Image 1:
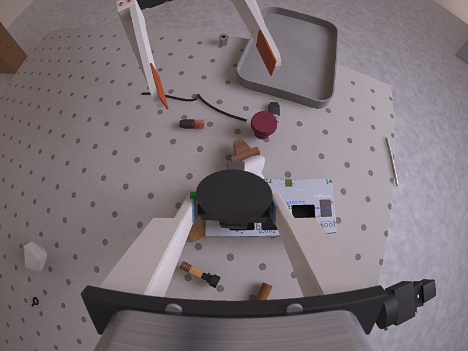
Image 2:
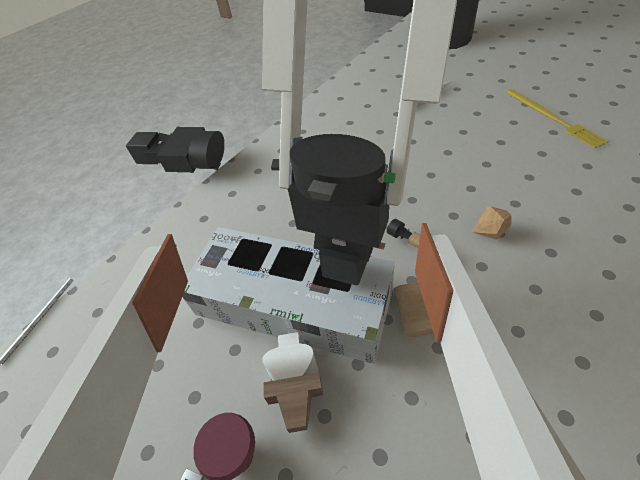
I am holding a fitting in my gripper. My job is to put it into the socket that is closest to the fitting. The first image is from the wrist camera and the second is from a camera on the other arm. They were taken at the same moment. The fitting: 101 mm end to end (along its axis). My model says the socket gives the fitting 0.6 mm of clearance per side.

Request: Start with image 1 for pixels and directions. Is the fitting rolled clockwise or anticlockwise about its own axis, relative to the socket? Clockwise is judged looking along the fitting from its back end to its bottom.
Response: Clockwise
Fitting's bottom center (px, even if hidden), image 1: [234, 216]
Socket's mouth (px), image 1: [241, 217]
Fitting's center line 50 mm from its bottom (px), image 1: [234, 208]
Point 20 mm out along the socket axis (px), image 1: [242, 215]
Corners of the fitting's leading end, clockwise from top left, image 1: [222, 204], [246, 205], [245, 228], [221, 227]
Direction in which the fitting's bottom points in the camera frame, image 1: [0.00, 0.31, 0.95]
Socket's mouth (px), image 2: [335, 272]
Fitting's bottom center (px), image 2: [346, 266]
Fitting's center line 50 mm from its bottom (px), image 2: [341, 220]
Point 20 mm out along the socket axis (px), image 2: [333, 256]
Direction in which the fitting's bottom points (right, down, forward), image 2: [0.11, 0.64, 0.76]
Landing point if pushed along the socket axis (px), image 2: [346, 275]
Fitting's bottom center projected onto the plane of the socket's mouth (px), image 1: [234, 217]
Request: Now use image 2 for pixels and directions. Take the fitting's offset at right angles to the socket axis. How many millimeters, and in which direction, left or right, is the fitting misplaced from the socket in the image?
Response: 7.9 mm, right
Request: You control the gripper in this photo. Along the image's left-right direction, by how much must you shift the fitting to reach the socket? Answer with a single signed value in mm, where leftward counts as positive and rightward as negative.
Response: +7.9 mm
